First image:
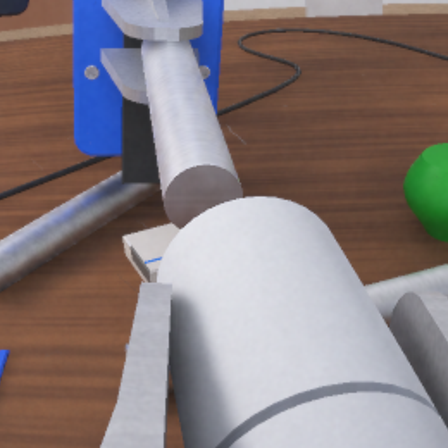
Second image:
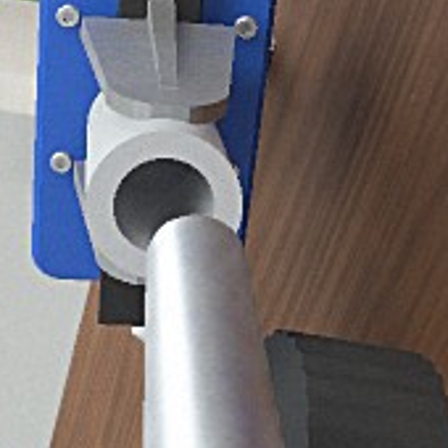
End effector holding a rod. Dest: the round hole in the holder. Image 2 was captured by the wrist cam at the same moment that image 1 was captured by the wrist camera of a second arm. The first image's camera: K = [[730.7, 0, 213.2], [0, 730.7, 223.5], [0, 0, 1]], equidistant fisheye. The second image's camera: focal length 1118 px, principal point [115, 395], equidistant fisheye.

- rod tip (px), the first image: [203, 200]
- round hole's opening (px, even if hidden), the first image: [250, 281]
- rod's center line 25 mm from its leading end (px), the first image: [189, 141]
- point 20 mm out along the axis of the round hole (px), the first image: [225, 214]
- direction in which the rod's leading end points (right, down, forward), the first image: [0.13, 0.51, -0.85]
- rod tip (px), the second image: [196, 262]
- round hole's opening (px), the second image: [164, 206]
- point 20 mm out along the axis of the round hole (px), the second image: [171, 248]
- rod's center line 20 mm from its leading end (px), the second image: [201, 322]
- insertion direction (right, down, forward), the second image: [-0.02, -0.46, 0.89]
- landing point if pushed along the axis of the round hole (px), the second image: [180, 197]
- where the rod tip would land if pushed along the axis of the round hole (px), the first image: [236, 297]
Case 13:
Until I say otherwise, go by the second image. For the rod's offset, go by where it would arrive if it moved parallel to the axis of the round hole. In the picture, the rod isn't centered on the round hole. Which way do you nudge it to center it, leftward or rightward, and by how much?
Leftward, 3.0 mm
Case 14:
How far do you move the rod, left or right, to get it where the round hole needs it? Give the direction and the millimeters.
3.0 mm left
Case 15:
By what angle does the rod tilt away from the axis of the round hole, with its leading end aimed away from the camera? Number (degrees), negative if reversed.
-0.8
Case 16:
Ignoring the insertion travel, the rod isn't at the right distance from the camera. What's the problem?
It's too close to the camera.
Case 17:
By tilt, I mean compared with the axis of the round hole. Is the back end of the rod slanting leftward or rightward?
It slants leftward.
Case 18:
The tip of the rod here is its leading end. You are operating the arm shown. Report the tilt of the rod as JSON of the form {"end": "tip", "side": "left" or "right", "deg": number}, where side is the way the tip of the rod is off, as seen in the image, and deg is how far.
{"end": "tip", "side": "right", "deg": 2.9}
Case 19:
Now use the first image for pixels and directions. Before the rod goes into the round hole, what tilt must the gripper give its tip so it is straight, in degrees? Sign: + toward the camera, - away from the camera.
+1.8°
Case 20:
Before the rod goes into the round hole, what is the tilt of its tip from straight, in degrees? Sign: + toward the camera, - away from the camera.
-1.8°
